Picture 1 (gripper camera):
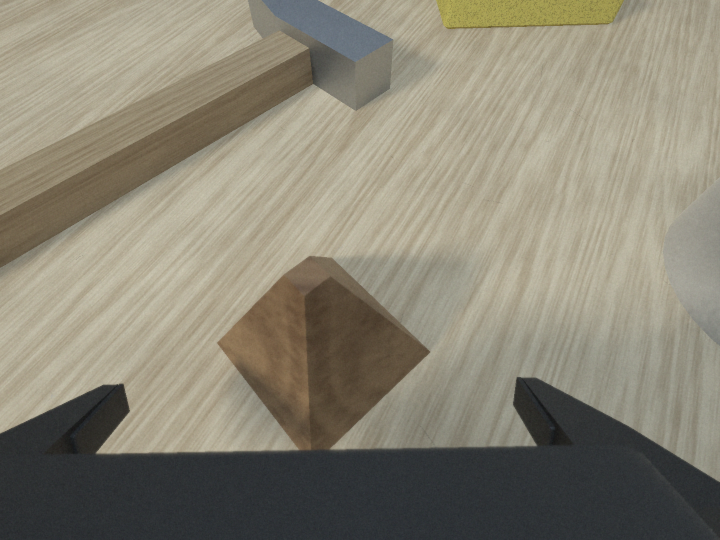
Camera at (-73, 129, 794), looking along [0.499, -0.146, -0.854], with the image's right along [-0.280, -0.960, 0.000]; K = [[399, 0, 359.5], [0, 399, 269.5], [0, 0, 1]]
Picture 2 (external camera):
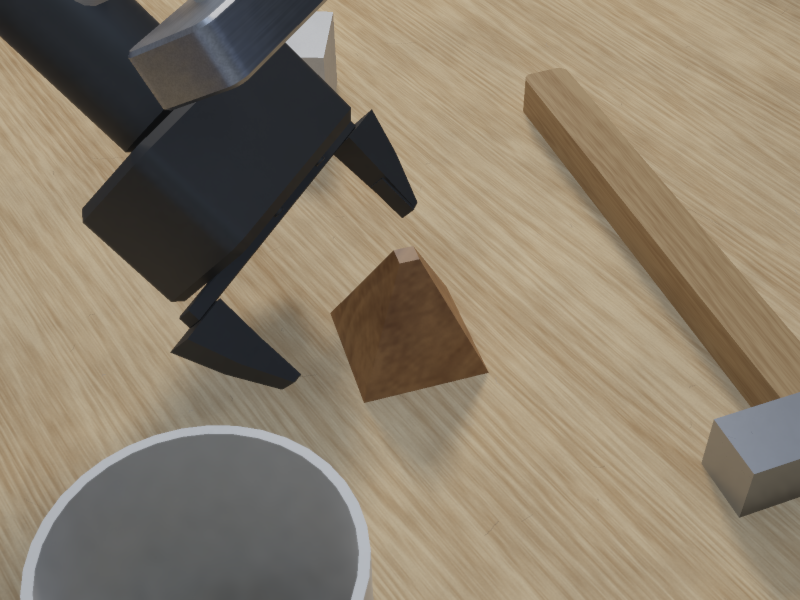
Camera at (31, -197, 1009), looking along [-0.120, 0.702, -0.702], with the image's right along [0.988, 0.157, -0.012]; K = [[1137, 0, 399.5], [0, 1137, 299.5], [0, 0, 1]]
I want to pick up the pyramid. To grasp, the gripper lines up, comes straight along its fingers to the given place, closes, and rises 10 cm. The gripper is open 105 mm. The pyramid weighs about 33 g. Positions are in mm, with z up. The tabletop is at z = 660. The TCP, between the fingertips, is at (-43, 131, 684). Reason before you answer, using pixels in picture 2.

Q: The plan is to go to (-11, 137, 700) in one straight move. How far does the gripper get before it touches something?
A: Path of the gripper's tip: (355, 290) to (436, 259)
Height above the table: 24 mm to 40 mm
Nothing is in the way.
Answer: All the way
